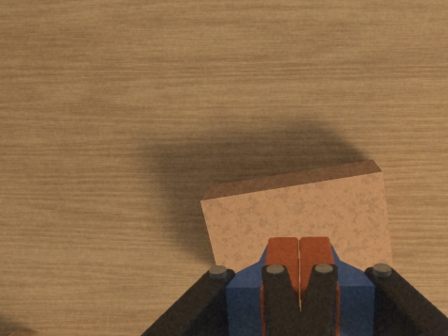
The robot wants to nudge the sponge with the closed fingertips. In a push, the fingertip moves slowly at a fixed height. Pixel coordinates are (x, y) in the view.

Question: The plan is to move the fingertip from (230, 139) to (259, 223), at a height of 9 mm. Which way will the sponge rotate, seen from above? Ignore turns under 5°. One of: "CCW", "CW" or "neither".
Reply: CCW
